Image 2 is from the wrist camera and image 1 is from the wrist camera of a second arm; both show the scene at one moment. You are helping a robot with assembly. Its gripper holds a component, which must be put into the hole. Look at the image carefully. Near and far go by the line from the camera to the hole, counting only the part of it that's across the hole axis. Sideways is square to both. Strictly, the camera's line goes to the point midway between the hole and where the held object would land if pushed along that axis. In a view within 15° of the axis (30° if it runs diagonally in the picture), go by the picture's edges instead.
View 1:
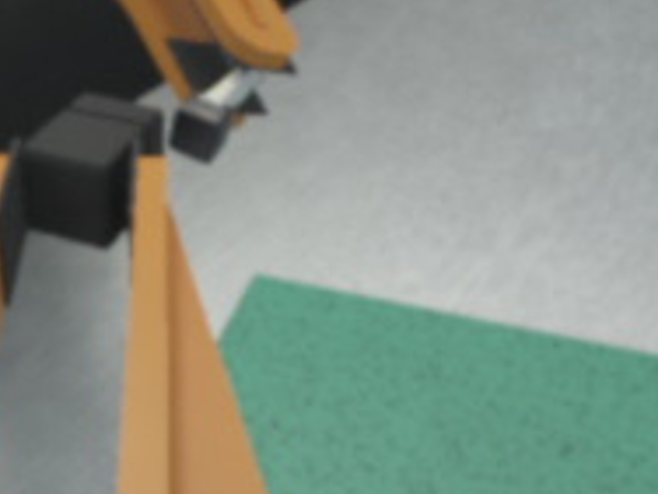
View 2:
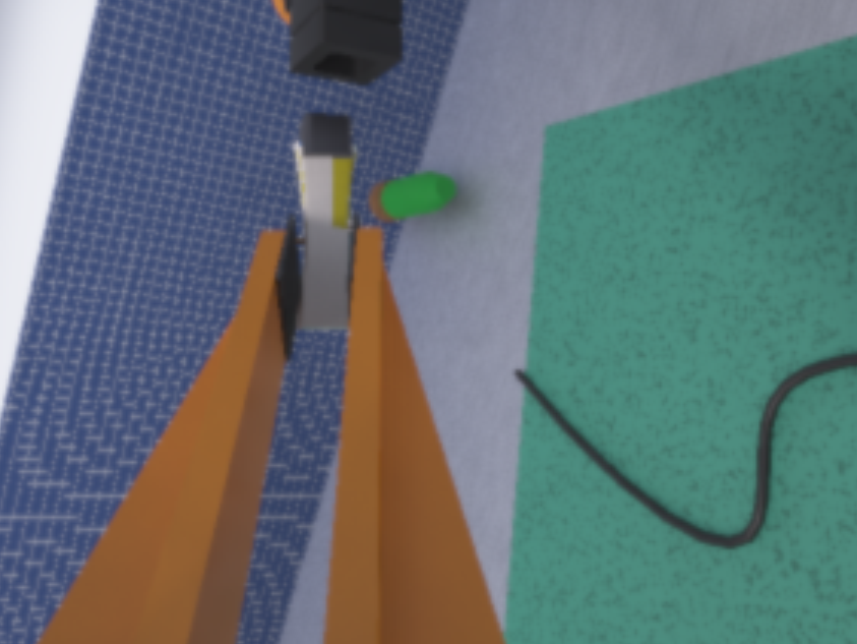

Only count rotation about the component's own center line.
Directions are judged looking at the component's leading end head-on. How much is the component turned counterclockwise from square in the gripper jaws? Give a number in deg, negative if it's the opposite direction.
14.8
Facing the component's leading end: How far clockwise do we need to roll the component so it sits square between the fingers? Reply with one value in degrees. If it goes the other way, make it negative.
14.8
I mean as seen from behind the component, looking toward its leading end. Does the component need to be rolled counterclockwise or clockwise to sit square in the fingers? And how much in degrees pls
Counterclockwise, 14.8°
